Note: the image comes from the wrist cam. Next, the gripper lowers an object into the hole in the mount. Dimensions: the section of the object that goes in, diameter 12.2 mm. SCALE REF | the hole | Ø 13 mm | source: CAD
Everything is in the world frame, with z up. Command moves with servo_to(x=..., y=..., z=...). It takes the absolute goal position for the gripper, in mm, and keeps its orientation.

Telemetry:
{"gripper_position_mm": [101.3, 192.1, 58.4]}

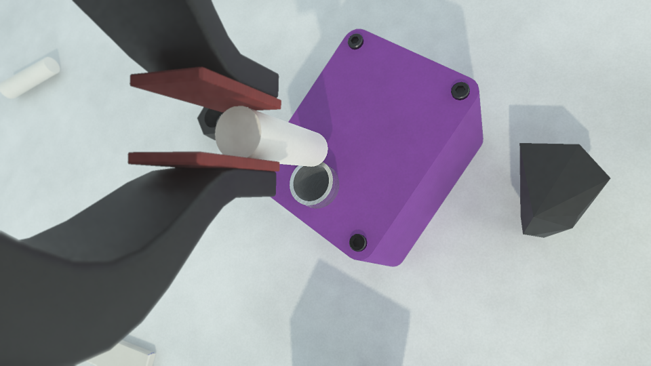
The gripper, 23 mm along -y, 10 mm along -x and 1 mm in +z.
servo_to(x=91.3, y=169.1, z=59.4)

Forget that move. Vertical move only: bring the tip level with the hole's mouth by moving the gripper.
servo_to(x=101.3, y=192.1, z=56.4)
